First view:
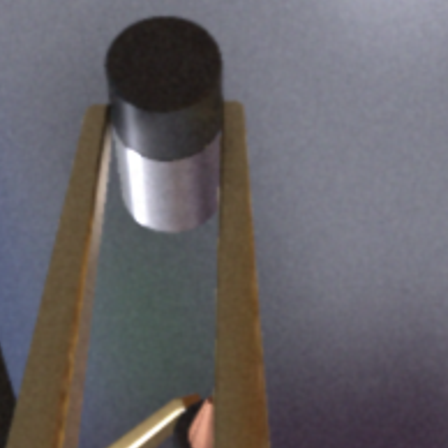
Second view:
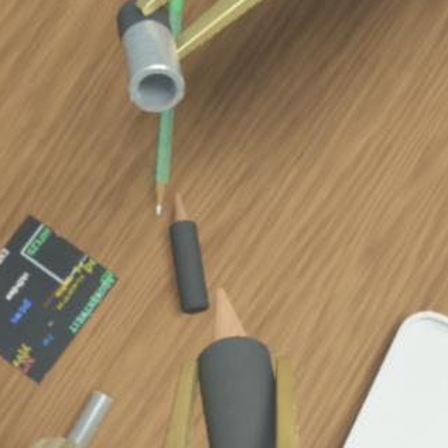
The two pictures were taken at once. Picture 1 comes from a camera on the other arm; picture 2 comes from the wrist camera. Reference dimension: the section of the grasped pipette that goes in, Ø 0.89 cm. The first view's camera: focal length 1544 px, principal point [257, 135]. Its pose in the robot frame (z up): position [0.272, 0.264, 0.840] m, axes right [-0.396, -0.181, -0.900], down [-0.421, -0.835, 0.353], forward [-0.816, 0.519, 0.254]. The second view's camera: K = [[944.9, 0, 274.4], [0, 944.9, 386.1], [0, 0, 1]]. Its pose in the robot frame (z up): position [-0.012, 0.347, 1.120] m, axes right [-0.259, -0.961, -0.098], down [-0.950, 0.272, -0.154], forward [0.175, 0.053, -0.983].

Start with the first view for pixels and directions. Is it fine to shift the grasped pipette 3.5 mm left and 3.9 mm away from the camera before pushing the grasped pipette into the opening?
Yes. It's already straight, so go ahead.
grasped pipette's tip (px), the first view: [212, 400]
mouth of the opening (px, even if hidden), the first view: [174, 187]
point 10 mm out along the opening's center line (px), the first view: [177, 223]
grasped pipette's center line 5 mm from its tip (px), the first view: [213, 410]
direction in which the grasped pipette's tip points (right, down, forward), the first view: [0.01, -0.51, -0.86]
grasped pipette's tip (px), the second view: [219, 291]
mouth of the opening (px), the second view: [156, 90]
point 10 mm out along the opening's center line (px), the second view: [162, 116]
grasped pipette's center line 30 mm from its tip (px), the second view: [242, 408]
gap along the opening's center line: 65.0 mm
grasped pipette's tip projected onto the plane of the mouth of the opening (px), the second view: [176, 95]
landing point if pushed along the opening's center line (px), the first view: [202, 211]
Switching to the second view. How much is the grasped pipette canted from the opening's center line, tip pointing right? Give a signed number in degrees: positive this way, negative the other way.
1
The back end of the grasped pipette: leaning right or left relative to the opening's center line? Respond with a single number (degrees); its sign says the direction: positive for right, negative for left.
-1
